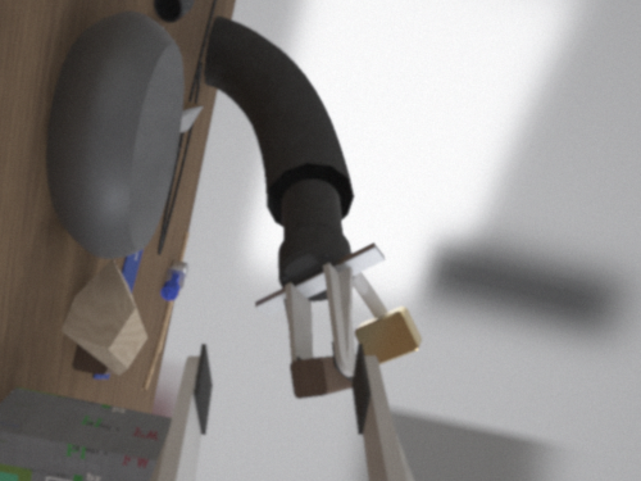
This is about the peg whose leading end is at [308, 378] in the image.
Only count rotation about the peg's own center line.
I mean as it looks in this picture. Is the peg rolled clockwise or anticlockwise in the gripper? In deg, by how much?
Clockwise, 12 deg

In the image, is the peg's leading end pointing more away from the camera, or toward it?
Toward

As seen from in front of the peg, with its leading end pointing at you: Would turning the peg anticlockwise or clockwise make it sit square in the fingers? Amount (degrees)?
Anticlockwise, 12 deg

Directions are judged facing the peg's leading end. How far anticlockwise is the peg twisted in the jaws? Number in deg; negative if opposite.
-12

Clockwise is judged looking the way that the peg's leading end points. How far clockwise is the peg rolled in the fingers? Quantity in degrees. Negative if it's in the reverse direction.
-12
